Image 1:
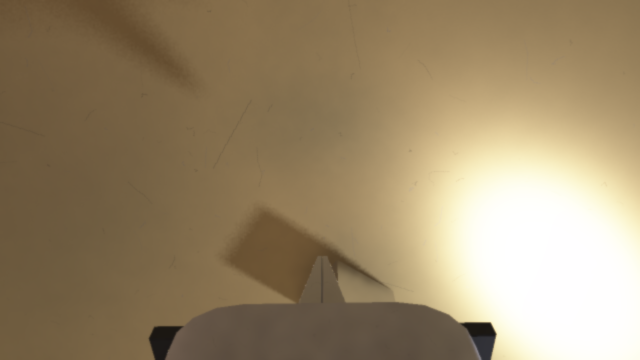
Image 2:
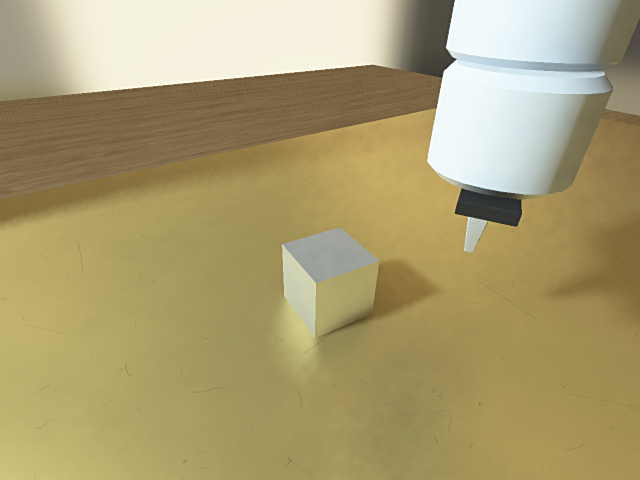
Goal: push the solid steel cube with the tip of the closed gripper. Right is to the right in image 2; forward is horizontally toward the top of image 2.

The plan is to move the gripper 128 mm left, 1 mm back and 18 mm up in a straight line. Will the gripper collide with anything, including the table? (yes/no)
no
